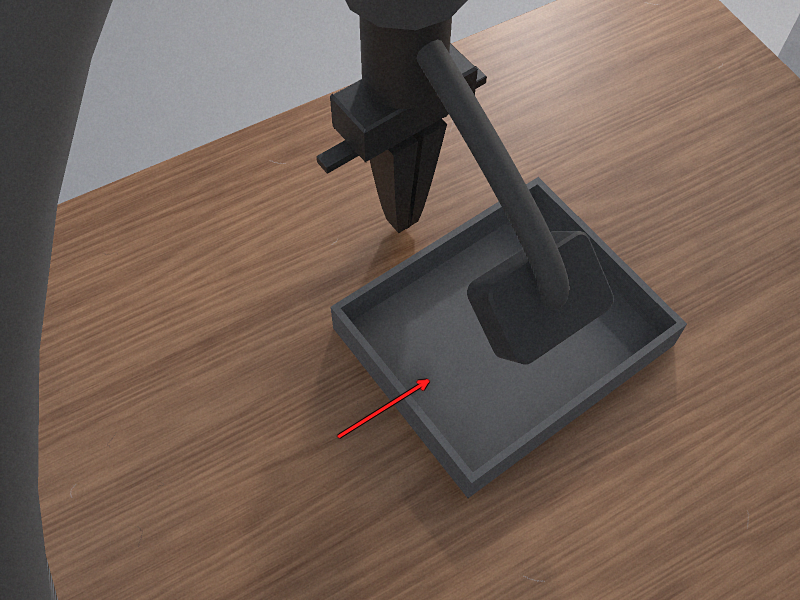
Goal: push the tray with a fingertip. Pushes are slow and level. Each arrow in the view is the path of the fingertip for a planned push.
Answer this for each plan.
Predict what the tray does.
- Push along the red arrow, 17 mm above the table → It slides along with almost no turn.
